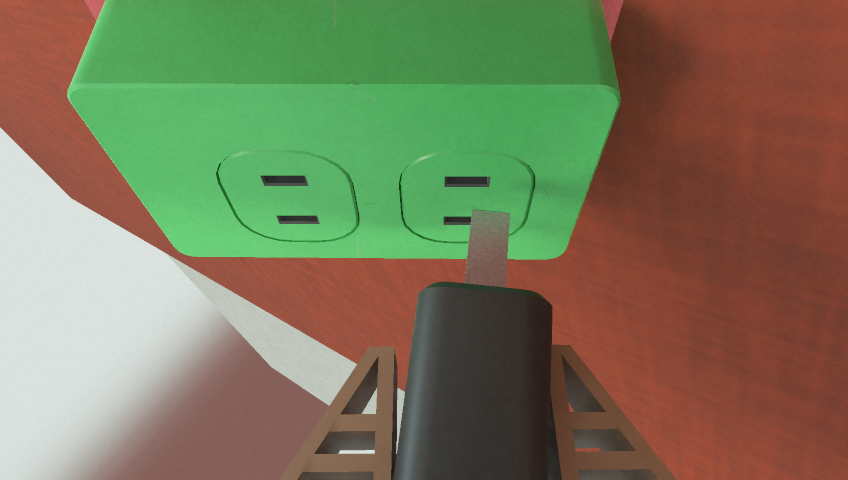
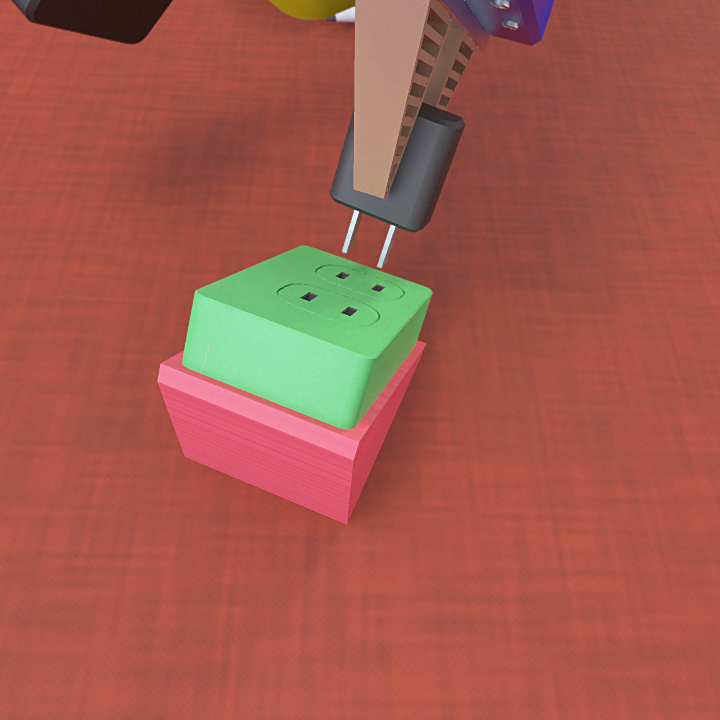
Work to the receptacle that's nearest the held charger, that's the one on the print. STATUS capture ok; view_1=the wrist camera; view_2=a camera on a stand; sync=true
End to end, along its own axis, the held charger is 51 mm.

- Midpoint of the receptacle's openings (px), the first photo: [465, 202]
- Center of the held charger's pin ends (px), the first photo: [488, 229]
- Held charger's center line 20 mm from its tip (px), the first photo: [478, 339]
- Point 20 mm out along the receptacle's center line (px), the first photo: [467, 301]
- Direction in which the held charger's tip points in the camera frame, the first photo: [0.12, -0.89, 0.45]
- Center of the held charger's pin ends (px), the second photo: [364, 258]
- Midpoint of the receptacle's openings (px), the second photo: [360, 281]
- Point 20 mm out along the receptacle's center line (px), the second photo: [376, 223]
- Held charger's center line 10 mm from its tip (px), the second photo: [373, 230]
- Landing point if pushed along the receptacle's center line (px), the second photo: [358, 277]
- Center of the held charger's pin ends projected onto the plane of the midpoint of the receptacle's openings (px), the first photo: [486, 196]

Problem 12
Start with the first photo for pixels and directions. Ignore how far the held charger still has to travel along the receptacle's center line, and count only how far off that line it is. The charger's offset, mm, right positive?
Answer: 4 mm

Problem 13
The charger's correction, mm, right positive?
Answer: -4 mm

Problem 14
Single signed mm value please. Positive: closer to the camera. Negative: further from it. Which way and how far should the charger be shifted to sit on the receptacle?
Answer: -1

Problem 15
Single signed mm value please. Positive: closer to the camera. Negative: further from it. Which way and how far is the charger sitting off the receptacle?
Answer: 1

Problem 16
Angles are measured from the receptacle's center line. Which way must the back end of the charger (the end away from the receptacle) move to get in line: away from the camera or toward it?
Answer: Toward it

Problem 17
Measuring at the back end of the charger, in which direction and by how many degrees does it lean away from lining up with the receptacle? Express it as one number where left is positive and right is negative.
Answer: +6°

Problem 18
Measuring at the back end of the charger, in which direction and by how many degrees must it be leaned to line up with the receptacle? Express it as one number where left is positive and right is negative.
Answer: -6°

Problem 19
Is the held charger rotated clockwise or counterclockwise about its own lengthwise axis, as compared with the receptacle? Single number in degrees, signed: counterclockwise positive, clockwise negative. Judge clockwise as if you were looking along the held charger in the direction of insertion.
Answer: 0
